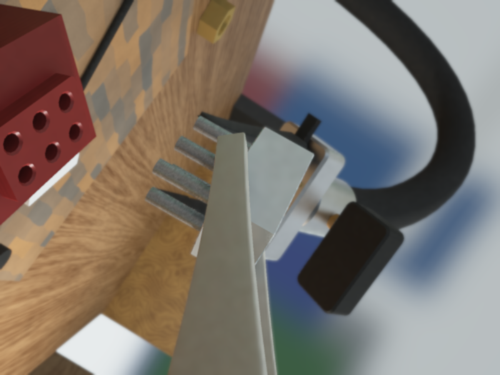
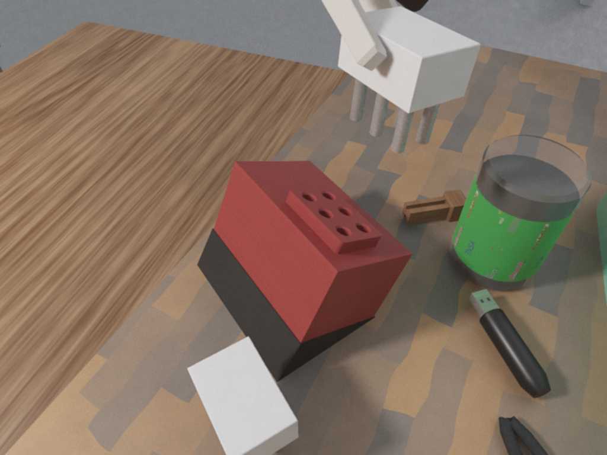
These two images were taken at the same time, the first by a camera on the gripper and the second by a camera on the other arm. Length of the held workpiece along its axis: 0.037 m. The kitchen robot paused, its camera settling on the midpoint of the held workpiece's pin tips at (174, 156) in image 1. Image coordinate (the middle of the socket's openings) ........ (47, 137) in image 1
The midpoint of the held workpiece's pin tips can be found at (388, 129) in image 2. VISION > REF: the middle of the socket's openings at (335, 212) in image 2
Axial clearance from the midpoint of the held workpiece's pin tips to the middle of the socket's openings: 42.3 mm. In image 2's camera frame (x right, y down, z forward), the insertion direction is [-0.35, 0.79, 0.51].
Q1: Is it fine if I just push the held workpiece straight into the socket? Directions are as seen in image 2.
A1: No. Tilt the held workpiece's rear end 13° to the right and 15° away from the viewer, pivoting on its leading end. Turn it 2° anticlockwise, as seen from its rear end. Move the held workpiece 4.5 mm to the left and 3.1 mm away from the viewer. Then slide it straight in.
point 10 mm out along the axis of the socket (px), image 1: (73, 144)
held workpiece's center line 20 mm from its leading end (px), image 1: (231, 189)
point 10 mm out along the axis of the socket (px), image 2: (344, 192)
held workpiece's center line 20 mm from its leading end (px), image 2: (399, 78)
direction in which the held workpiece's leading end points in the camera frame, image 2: [-0.06, 0.73, 0.68]
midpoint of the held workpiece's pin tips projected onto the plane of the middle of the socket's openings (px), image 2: (343, 219)
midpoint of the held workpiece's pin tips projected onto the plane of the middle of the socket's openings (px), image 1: (58, 128)
